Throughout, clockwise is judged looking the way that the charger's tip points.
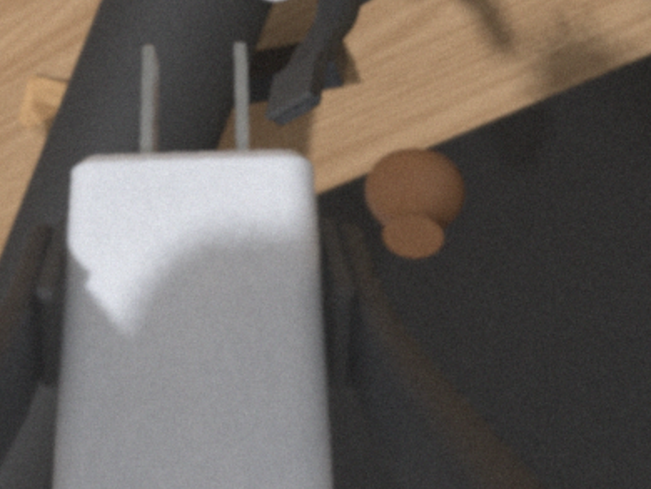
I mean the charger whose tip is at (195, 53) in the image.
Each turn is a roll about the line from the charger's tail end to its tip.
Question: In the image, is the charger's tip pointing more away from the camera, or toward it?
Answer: Away
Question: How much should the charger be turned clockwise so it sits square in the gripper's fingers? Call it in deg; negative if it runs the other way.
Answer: 4
